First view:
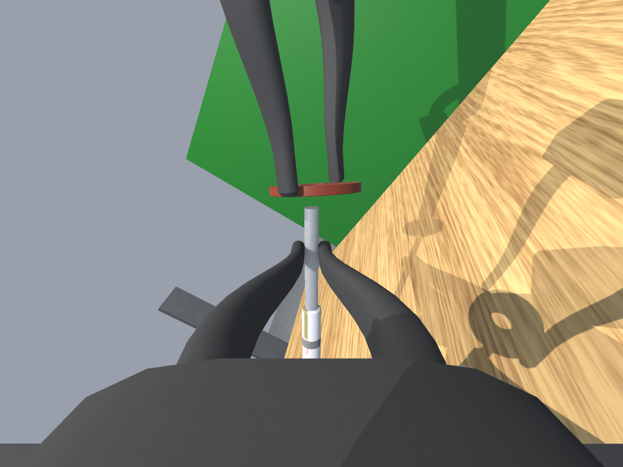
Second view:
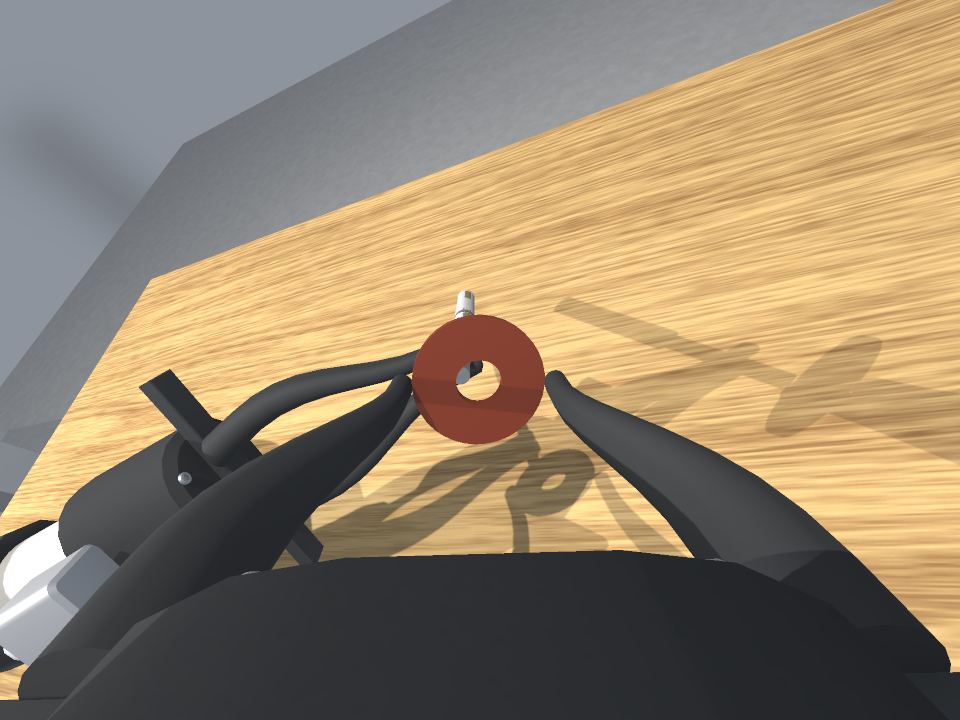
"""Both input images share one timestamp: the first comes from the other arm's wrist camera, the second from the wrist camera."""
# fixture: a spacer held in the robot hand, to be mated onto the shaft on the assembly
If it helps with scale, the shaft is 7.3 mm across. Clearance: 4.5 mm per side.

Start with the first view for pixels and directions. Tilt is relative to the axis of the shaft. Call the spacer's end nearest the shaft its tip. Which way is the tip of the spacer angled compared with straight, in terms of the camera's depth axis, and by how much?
Toward the camera, 7°
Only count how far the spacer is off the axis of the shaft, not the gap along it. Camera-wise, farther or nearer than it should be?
Farther
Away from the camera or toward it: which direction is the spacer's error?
Away from the camera.
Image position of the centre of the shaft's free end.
(311, 207)
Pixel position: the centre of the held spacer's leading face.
(315, 193)
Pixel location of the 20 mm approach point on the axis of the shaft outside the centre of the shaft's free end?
(311, 167)
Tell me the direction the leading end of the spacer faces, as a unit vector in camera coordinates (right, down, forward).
[0.05, 0.98, 0.19]
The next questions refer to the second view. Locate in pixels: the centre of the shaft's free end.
(460, 375)
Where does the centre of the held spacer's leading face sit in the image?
(478, 379)
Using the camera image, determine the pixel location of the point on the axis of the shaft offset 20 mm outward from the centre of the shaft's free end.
(458, 398)
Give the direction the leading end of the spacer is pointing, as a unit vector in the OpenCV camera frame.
[-0.09, -0.25, 0.96]
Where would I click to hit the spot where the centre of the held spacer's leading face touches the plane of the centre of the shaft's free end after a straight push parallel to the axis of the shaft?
(477, 372)
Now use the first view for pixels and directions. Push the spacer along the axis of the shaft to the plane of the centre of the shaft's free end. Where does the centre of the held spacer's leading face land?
(315, 205)
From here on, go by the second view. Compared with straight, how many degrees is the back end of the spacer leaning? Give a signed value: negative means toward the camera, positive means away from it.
-6°
